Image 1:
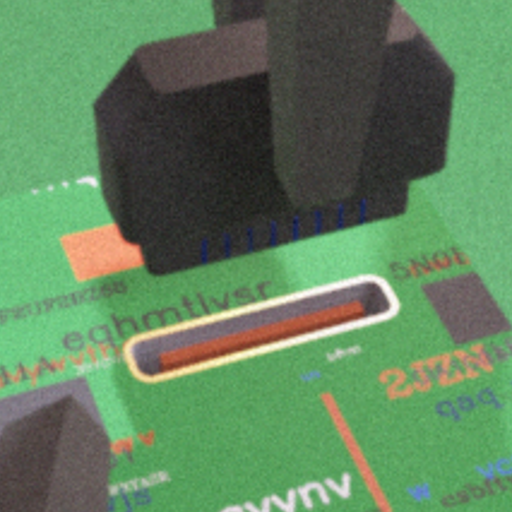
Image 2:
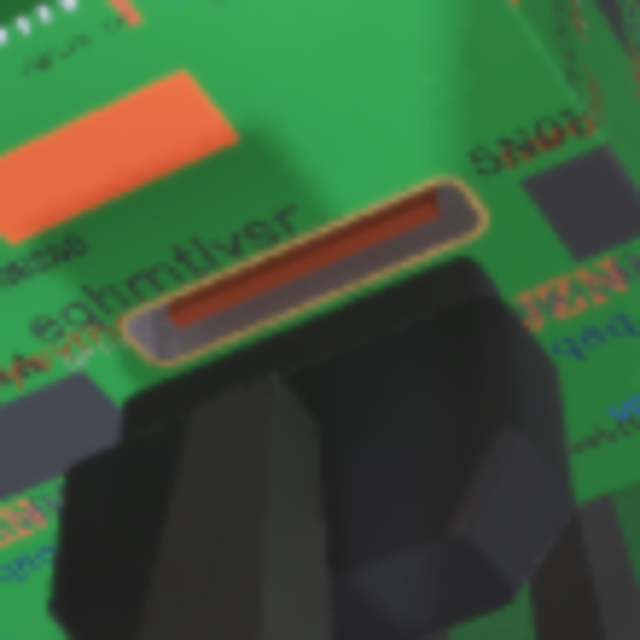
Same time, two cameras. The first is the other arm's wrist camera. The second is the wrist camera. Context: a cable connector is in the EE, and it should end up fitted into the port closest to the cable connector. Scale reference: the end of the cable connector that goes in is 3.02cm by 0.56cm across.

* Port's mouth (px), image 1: (263, 327)
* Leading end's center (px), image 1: (275, 230)
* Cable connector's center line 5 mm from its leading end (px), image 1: (275, 196)
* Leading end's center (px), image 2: (306, 348)
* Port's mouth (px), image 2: (300, 274)
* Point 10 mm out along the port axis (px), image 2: (299, 368)
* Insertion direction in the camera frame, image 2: [-0.01, -0.62, 0.79]
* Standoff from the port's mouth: 11.6 mm
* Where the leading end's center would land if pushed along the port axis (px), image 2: (307, 239)
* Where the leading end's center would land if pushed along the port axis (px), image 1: (274, 304)
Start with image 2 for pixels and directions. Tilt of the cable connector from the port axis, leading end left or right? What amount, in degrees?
0 degrees
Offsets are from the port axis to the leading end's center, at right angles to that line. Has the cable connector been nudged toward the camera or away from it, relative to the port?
Toward it
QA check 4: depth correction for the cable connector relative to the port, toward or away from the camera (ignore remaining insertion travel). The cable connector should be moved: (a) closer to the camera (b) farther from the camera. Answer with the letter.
b
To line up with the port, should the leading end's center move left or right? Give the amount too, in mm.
0.6 mm left
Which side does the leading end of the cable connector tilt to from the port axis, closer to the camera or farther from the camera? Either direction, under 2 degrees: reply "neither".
neither
